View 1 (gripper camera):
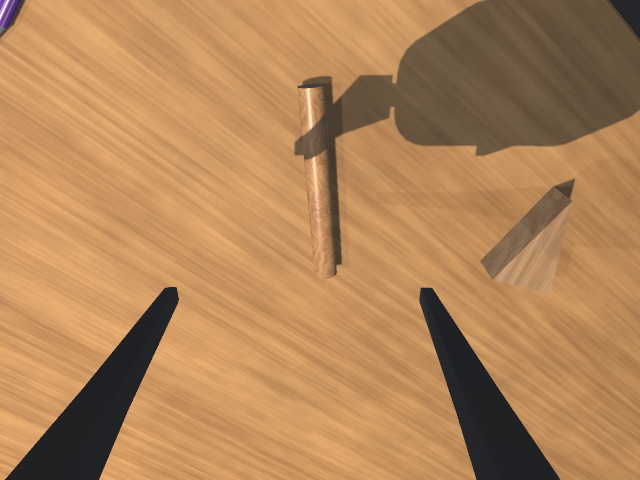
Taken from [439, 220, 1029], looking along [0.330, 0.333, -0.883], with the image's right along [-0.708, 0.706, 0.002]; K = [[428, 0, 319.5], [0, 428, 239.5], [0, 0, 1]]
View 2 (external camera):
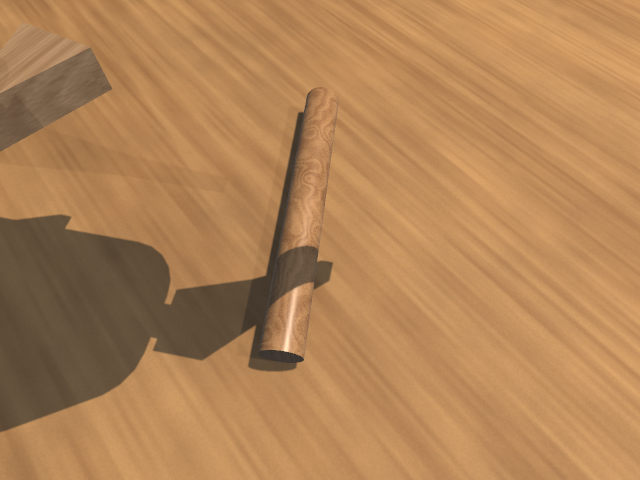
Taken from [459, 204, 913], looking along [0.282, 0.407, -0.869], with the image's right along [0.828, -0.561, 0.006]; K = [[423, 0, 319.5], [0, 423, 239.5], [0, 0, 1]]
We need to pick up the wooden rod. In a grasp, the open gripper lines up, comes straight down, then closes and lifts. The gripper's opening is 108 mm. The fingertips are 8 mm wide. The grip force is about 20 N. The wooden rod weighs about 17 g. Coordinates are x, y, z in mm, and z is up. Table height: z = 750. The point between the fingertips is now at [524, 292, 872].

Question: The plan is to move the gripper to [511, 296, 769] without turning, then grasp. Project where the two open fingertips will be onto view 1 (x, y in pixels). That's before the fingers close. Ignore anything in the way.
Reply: [239, 194] and [405, 194]

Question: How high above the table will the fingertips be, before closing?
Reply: 19 mm

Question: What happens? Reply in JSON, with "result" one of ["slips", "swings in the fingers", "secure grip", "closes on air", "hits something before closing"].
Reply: {"result": "closes on air"}

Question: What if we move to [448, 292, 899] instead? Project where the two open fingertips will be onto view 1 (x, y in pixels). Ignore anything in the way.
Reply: [289, 208] and [615, 209]

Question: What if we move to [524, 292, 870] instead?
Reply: [179, 290] and [419, 291]
